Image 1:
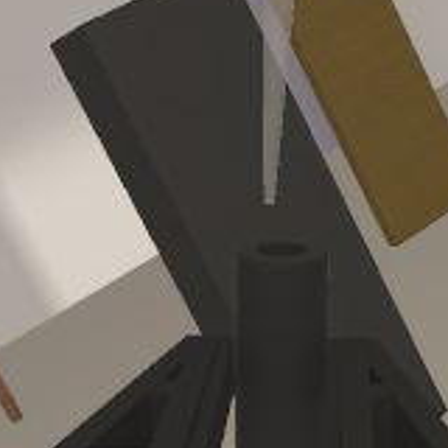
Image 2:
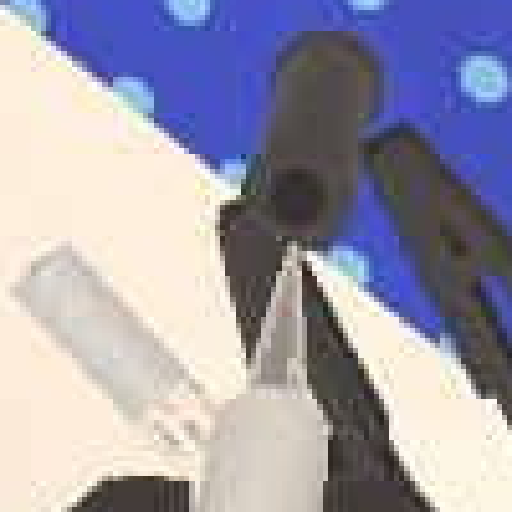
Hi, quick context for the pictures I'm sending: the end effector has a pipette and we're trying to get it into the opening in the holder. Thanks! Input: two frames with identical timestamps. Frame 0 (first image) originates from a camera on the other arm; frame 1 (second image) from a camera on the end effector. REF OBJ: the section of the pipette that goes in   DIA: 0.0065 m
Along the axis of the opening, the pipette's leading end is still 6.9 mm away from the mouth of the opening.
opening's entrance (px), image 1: (282,249)
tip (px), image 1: (269,203)
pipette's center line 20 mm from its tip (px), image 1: (276,48)
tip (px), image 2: (293,249)
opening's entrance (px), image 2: (297,198)
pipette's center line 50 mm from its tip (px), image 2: (272,422)
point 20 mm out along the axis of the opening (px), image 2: (282,253)
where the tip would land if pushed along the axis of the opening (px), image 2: (298,230)
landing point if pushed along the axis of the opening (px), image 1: (268,256)
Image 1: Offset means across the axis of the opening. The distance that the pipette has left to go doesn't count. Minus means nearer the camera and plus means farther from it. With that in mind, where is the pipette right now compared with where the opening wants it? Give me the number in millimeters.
-3 mm
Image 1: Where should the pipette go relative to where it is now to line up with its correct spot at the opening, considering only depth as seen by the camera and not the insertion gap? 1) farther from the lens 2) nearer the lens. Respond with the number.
1
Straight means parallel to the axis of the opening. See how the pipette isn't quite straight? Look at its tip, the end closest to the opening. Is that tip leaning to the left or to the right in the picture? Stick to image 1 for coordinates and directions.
Left
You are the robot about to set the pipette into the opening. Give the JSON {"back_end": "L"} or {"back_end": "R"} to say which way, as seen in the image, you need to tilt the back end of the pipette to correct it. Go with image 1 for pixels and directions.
{"back_end": "L"}
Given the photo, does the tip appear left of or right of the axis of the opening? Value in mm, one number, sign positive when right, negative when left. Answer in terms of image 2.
+1
